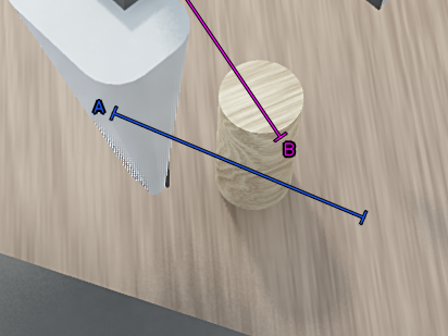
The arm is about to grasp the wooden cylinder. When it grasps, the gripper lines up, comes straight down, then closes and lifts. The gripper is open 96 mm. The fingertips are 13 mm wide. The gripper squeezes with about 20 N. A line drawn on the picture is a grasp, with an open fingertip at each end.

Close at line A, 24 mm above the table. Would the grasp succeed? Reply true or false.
true
